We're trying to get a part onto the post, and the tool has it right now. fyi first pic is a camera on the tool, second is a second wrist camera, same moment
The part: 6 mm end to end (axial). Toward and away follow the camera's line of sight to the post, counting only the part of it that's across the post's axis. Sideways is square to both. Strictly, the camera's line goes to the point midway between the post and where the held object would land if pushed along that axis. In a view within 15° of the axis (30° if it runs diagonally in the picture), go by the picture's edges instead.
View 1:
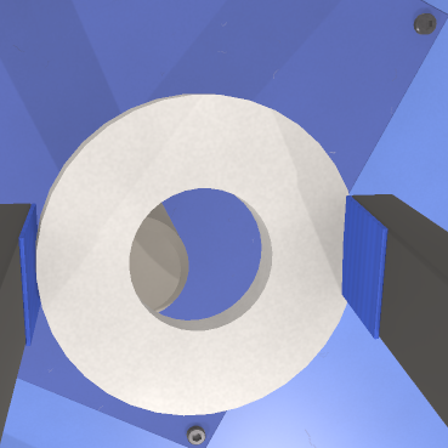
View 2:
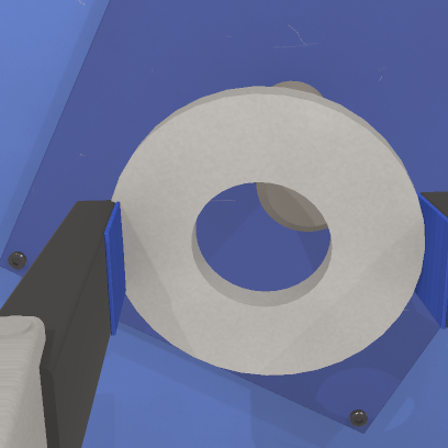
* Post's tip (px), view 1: (136, 271)
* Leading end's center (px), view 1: (193, 252)
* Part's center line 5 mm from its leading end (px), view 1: (200, 259)
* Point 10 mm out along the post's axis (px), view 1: (141, 289)
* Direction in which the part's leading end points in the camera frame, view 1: [-0.13, -0.16, 0.98]
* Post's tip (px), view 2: (310, 186)
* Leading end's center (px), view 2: (262, 233)
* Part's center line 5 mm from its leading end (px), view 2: (260, 245)
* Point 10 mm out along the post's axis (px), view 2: (315, 202)
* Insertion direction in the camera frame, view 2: [0.08, -0.32, 0.94]
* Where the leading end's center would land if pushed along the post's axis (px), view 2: (260, 215)
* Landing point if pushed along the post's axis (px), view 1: (185, 238)
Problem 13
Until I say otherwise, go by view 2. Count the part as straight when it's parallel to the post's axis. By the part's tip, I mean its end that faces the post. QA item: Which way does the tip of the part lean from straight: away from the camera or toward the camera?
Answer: The tip leans 3° toward the camera.
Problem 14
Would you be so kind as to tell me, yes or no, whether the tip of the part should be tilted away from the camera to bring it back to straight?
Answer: Yes
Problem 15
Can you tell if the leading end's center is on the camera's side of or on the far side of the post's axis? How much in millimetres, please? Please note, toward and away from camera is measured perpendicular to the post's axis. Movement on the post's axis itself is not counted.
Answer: 5 mm to the far side
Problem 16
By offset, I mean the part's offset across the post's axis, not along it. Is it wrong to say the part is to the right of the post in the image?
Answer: Yes
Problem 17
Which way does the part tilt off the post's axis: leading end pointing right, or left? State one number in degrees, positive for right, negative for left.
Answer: +5
